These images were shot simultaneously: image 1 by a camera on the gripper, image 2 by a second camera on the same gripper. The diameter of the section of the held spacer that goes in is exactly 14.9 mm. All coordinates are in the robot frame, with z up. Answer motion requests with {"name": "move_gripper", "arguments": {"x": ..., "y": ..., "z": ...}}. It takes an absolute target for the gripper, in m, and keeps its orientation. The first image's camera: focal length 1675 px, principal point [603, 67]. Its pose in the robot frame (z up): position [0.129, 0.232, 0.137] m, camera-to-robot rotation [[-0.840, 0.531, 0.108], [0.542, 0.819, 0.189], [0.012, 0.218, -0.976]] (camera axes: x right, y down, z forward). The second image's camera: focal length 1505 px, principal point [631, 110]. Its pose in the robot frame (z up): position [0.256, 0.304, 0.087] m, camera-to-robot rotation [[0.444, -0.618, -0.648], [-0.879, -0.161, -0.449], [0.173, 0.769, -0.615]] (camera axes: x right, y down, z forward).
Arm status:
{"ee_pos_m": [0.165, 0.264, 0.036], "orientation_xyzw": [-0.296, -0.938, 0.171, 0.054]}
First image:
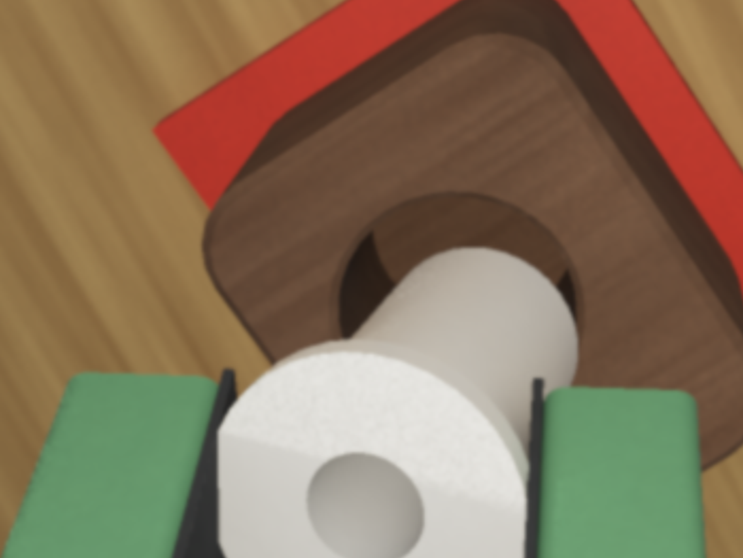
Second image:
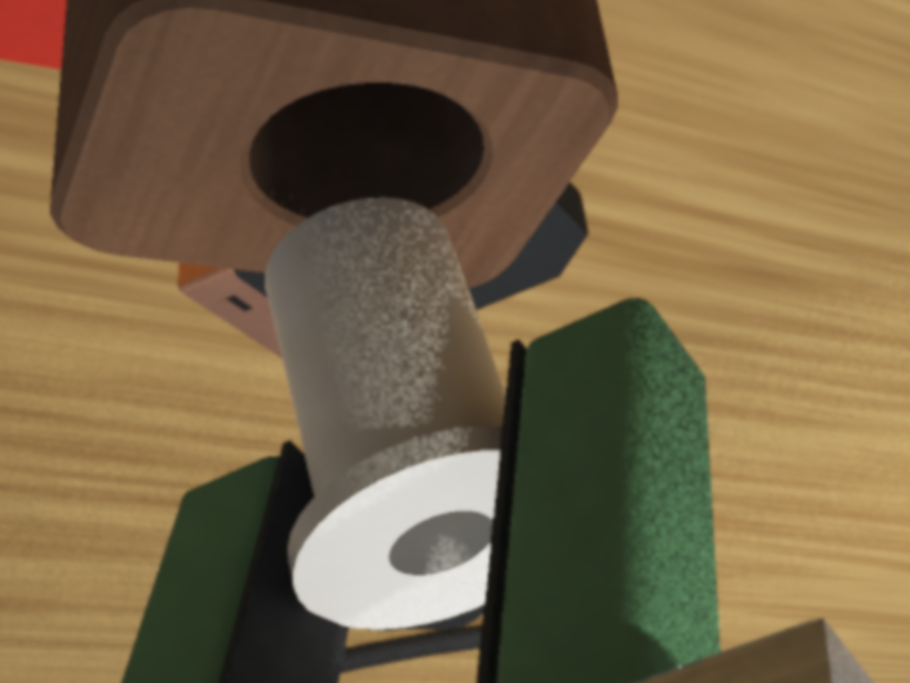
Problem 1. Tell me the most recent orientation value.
[-0.296, -0.938, 0.171, 0.054]

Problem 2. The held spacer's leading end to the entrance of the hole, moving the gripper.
{"name": "move_gripper", "arguments": {"x": 0.168, "y": 0.264, "z": 0.028}}
